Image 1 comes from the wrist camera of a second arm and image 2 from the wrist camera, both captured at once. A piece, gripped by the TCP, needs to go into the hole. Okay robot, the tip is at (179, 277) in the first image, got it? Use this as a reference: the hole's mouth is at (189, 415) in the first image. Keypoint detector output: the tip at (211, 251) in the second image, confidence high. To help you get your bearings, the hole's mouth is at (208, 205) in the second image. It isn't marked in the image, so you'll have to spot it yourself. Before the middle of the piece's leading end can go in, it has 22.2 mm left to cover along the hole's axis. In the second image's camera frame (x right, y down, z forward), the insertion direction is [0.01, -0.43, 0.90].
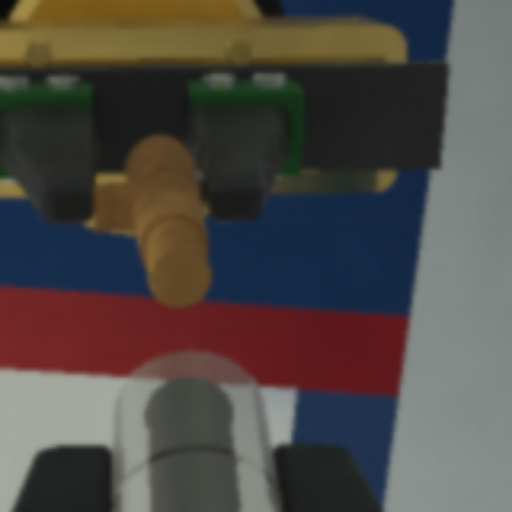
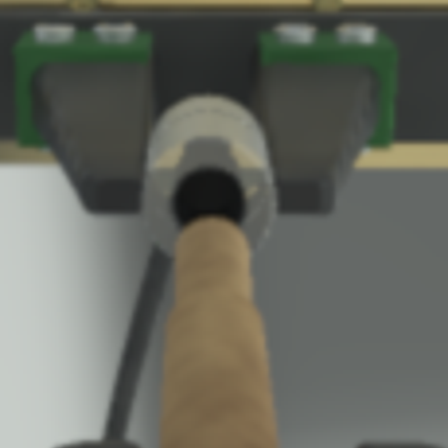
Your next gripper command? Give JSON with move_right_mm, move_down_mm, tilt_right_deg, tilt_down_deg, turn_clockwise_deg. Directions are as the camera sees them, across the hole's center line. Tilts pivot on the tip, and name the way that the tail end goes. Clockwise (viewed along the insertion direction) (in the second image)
{"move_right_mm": 0.0, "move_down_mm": 1.3, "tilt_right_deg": -1, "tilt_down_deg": -13, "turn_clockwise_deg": 0}
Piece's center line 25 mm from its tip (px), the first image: (169, 224)
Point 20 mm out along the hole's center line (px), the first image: (180, 300)
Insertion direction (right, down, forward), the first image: [0.00, 0.61, -0.79]
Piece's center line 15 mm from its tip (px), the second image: (214, 346)
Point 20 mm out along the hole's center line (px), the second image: (210, 259)
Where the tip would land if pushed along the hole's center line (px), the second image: (209, 191)
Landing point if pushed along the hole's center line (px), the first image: (188, 402)

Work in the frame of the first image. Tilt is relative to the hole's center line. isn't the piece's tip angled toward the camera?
yes

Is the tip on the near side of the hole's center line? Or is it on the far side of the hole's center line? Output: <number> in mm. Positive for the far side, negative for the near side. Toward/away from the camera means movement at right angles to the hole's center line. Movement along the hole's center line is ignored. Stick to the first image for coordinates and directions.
-1.3

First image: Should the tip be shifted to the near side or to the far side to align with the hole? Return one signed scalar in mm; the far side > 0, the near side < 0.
+1.3
